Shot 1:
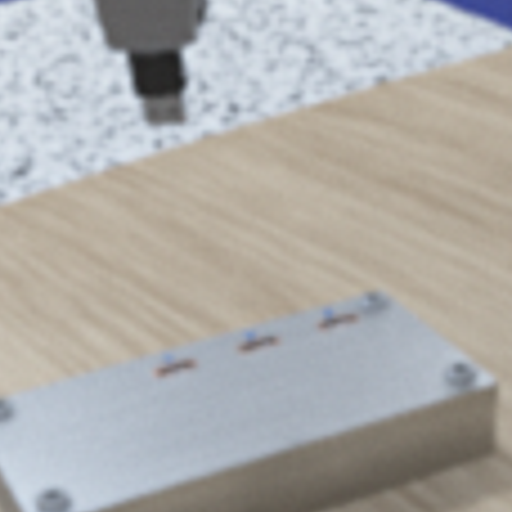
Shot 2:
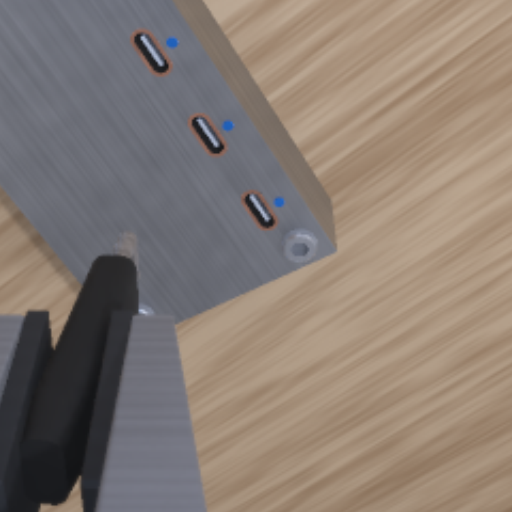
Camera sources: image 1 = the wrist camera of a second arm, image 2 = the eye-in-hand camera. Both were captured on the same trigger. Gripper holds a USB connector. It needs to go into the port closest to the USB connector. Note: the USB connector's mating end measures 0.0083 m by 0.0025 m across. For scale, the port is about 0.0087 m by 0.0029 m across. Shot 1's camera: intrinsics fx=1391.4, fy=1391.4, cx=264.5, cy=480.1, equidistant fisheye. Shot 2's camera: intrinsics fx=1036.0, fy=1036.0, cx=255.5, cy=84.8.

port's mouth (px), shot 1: (175, 368)
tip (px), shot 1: (167, 124)
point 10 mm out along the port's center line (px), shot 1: (171, 326)
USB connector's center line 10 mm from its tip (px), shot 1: (158, 78)
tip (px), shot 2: (129, 256)
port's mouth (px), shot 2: (151, 52)
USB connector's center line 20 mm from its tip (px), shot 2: (90, 356)
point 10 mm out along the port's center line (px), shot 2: (146, 79)
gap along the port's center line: 53.9 mm
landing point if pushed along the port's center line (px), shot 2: (162, 69)
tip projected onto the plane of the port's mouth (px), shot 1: (192, 363)
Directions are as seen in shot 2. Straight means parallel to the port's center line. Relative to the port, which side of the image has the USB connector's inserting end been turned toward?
Right
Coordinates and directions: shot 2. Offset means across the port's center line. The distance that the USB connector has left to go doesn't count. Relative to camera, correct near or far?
Near
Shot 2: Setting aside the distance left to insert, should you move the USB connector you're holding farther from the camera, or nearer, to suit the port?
Nearer
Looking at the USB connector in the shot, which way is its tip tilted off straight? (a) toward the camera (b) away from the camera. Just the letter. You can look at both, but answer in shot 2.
b
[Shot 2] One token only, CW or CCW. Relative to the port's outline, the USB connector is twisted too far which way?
CW
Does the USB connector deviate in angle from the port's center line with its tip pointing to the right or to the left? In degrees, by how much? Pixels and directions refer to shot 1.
4 degrees right
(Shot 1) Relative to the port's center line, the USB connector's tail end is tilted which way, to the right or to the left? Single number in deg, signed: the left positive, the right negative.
4
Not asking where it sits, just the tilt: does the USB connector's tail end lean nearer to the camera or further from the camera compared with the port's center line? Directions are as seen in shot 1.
nearer
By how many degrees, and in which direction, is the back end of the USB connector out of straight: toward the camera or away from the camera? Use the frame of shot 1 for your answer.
6°, toward the camera
